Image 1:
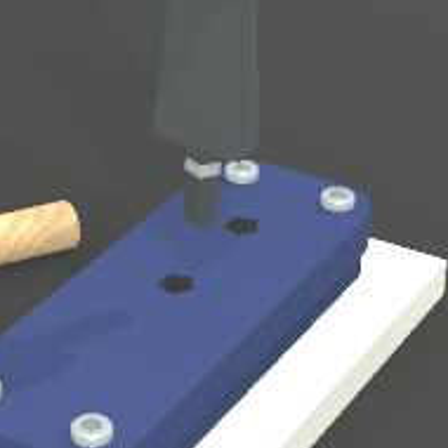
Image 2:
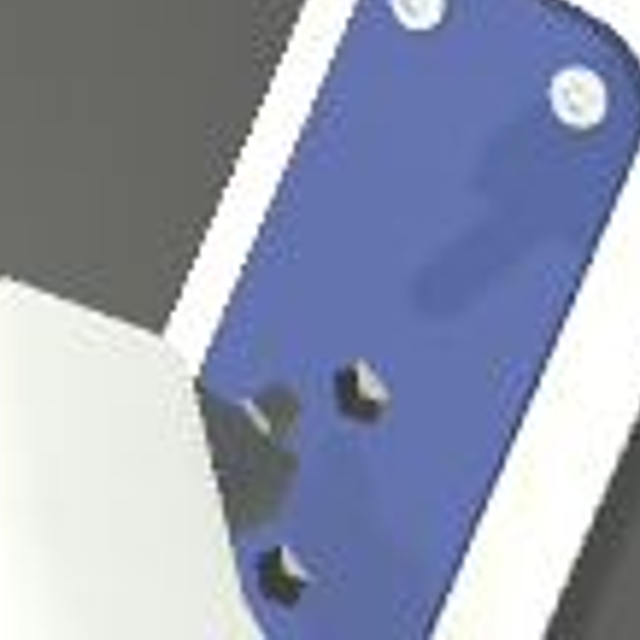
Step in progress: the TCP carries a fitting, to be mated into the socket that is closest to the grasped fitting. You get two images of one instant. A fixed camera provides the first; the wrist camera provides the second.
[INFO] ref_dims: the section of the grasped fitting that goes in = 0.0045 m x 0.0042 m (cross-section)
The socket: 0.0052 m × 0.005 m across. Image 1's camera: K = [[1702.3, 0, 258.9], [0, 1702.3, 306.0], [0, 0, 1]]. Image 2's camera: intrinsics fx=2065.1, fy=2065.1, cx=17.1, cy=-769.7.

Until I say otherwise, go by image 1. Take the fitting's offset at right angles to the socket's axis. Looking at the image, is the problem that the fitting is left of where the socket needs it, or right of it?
It's right of it.
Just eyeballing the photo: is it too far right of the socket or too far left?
It's too far right.
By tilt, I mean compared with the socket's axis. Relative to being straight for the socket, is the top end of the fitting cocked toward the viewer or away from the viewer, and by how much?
Toward the viewer, 3°
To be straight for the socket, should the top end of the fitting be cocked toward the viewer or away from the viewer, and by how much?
Away from the viewer, 3°
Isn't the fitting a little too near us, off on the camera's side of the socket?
Yes
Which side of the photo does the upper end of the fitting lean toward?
The right.
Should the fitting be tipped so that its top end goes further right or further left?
left
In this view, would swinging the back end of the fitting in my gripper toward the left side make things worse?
No
